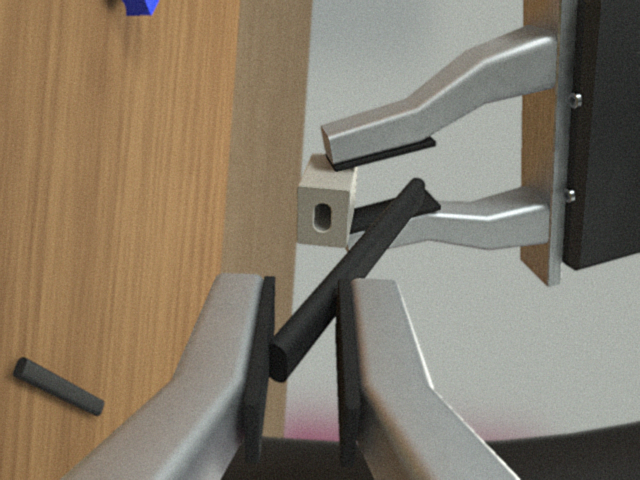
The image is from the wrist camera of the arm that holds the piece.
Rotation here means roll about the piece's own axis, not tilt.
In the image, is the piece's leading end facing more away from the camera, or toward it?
away
